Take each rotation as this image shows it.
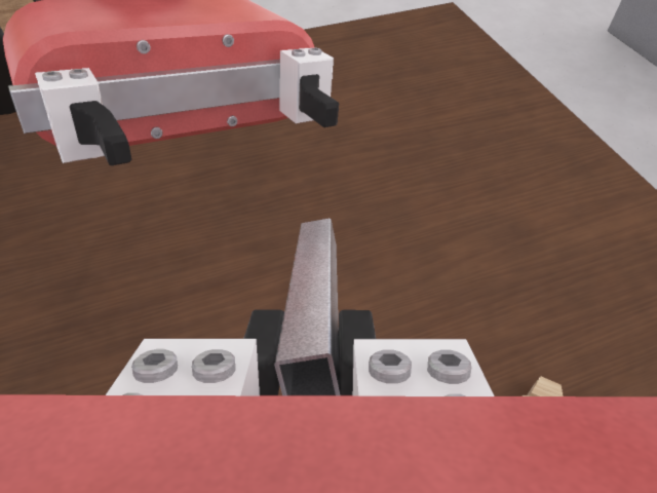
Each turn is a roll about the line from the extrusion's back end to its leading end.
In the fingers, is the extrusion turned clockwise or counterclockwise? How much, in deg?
Counterclockwise, 11°
